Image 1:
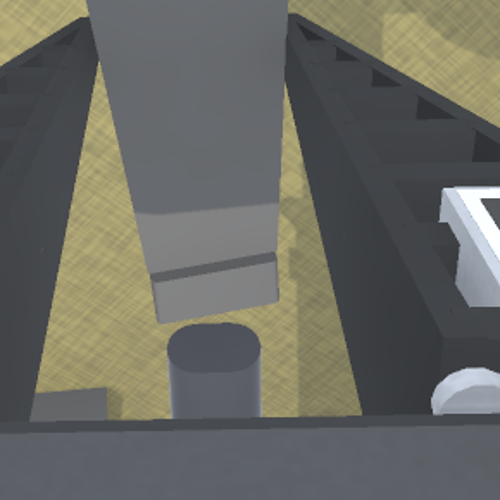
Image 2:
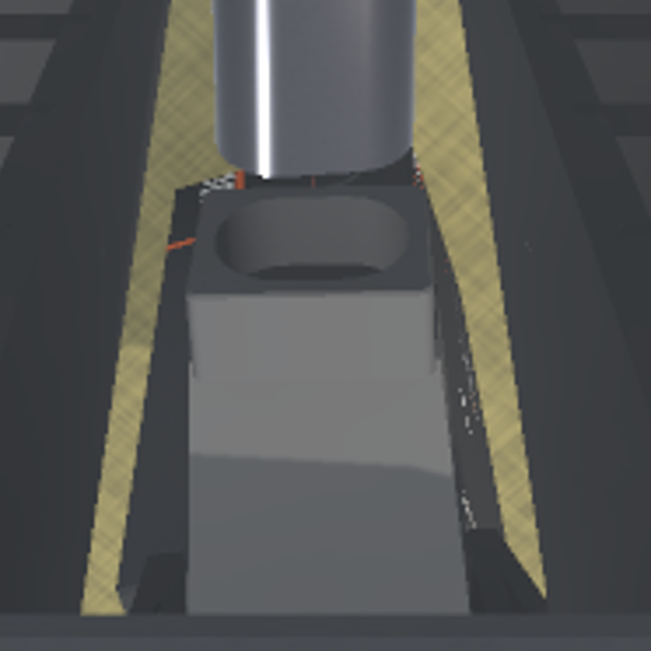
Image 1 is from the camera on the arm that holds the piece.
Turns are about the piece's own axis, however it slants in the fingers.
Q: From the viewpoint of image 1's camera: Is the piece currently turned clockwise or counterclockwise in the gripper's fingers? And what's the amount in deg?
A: 9° counterclockwise
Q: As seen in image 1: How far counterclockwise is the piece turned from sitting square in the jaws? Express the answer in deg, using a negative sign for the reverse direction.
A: 9
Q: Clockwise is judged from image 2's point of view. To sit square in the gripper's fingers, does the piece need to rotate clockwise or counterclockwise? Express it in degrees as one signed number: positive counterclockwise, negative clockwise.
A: 9
